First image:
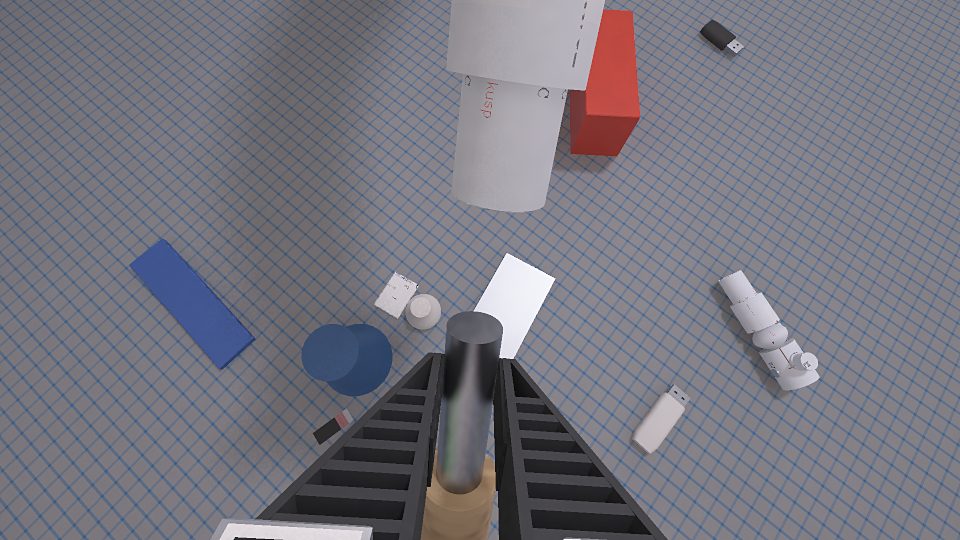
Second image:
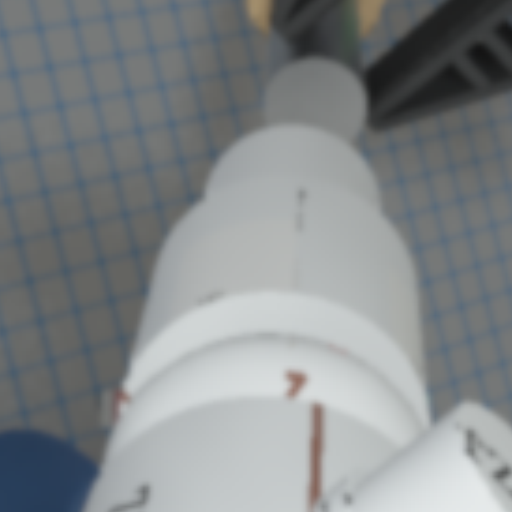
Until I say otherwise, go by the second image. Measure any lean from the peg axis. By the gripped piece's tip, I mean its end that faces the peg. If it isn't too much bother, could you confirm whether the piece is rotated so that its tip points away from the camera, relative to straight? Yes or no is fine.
Yes
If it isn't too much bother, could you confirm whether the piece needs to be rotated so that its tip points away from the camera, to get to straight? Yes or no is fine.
No
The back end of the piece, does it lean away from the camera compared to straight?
No
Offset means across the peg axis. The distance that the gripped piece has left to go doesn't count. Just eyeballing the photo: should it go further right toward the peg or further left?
It should go further right.
